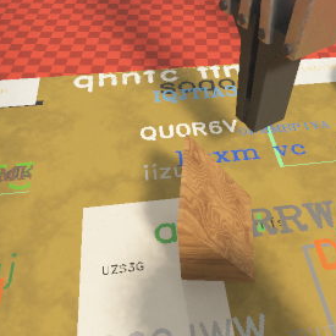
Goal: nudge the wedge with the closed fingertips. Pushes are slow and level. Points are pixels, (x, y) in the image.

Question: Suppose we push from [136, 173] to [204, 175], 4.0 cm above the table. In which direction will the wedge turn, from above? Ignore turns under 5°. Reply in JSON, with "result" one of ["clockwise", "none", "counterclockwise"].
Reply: {"result": "clockwise"}
